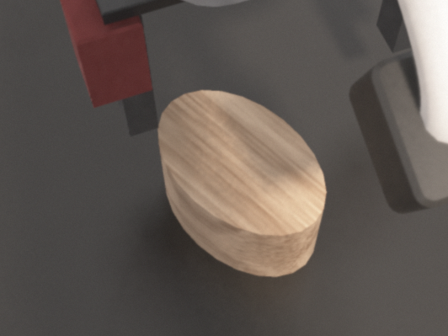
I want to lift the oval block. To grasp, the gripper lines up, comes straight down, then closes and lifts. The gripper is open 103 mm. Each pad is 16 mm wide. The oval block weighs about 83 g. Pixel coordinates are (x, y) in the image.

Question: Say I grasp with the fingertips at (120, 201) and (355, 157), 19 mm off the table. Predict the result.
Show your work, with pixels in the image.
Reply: Way in: clear.
The fingers overlap it by 25 mm from their tips.
Width at the pads: 59 mm
Once gripped, the pads press on it about 10° from head-on.
Weight: about 83 g
Center of mass: (239, 184), 4 mm horizontally from the middle of where it's gripped
The pads can hold that.
Answer: It's held firmly, and lifts cleanly.
